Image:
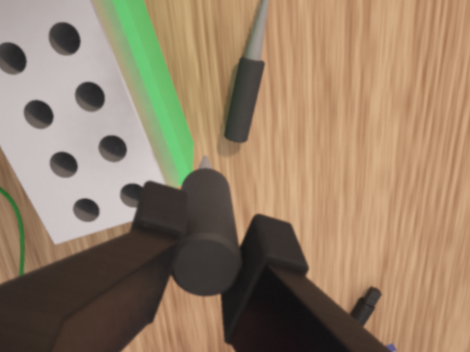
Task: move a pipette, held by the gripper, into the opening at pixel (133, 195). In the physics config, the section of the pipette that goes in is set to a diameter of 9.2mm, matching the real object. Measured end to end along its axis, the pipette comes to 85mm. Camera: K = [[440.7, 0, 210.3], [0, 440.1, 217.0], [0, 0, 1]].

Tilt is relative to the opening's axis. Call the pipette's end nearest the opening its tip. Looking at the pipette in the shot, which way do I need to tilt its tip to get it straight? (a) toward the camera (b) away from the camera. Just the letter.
a
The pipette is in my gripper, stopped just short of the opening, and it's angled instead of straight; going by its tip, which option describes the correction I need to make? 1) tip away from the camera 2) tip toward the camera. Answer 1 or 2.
2
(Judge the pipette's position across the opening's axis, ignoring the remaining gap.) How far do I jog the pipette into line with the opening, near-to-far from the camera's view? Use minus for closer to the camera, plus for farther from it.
+22.1 mm
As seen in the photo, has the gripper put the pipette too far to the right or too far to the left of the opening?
It has put it too far to the right.
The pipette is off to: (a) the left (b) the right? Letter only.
b
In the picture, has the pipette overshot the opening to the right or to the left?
It has overshot to the right.
